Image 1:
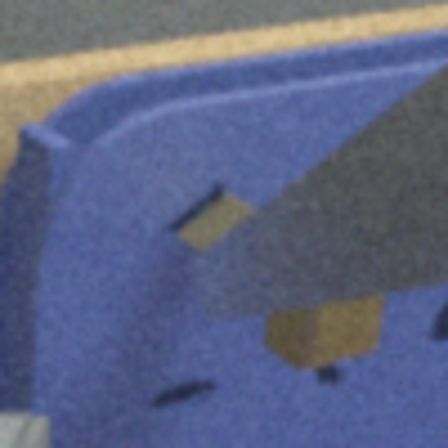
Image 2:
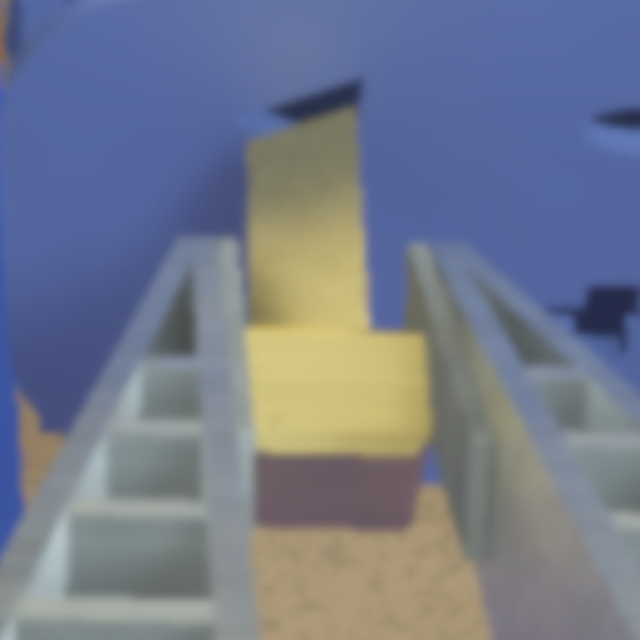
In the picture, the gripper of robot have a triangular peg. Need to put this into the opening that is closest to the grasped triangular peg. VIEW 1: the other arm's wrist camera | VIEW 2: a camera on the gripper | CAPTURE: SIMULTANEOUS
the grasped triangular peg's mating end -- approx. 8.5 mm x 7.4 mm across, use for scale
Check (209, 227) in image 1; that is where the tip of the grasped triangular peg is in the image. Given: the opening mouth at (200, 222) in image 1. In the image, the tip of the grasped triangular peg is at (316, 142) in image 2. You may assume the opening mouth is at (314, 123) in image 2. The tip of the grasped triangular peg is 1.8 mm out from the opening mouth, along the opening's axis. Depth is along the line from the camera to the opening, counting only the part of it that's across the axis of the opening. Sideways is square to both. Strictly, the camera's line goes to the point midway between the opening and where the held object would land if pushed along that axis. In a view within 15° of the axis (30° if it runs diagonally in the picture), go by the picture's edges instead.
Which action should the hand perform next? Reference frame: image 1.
It's lined up and straight, so slide it straight in.
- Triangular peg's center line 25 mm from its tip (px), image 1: (337, 311)
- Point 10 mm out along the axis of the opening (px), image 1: (249, 254)
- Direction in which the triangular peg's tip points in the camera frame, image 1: [-0.60, -0.34, 0.72]
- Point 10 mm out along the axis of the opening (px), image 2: (319, 238)
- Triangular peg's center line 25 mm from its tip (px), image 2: (329, 457)
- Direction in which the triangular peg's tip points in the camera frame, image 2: [0.03, -0.72, 0.69]
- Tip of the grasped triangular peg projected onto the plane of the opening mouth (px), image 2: (315, 122)
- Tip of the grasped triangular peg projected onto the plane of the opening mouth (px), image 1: (201, 222)
